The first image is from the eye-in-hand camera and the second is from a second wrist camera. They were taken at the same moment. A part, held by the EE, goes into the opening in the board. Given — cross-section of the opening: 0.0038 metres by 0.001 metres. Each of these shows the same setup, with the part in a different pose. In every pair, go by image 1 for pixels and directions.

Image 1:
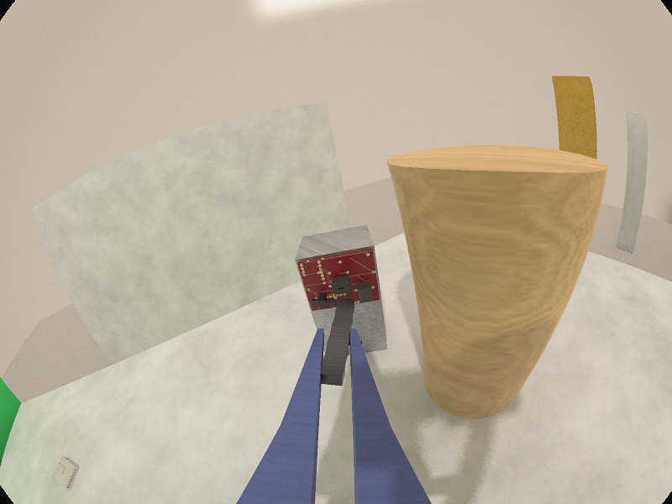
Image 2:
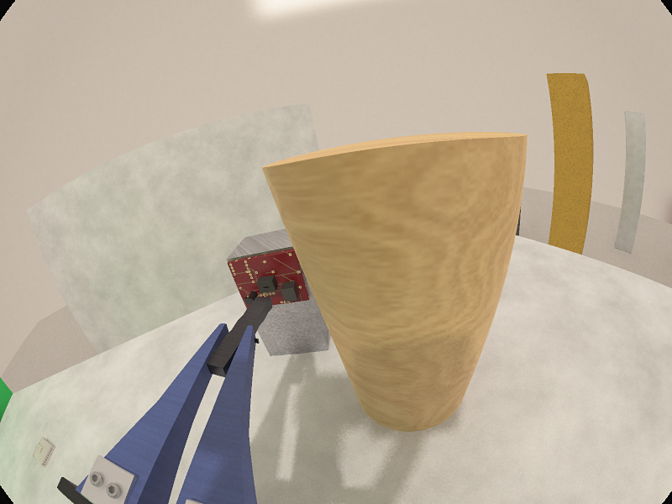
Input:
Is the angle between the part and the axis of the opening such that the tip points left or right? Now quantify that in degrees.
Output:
Right, 8°
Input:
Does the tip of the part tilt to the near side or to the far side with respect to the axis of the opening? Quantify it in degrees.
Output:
Far side, 5°
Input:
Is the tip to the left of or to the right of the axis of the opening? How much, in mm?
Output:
Right, 3.4 mm
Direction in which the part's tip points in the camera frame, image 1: [0.13, -0.35, 0.93]

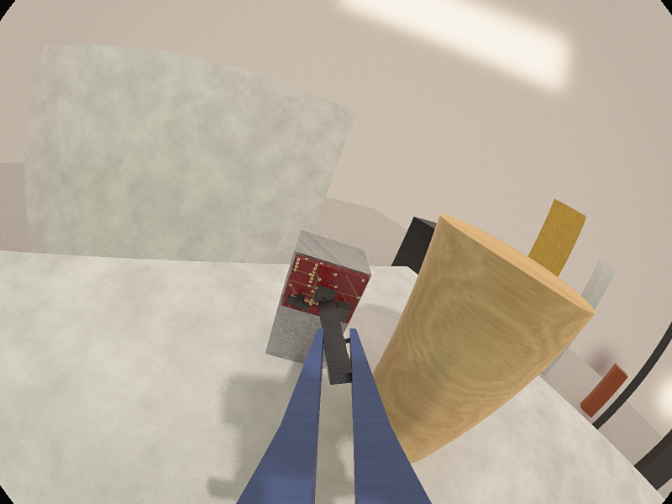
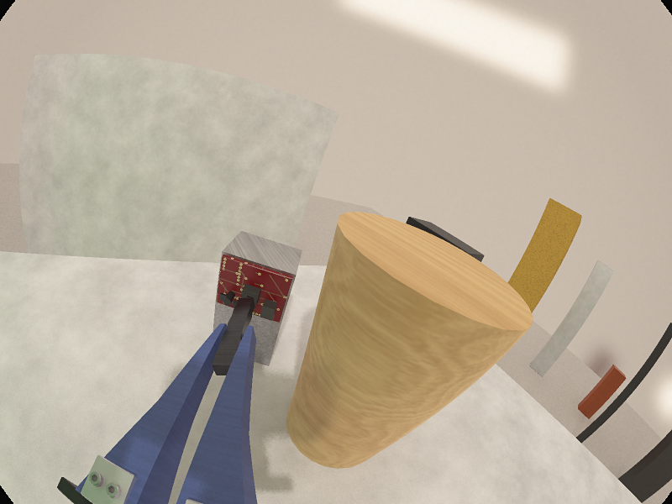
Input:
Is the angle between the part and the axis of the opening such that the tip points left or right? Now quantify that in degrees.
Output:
Left, 6°
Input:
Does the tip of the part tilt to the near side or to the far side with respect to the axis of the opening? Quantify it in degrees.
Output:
Far side, 5°
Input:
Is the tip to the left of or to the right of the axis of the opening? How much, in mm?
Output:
Right, 0.7 mm
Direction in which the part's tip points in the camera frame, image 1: [-0.13, -0.32, 0.94]
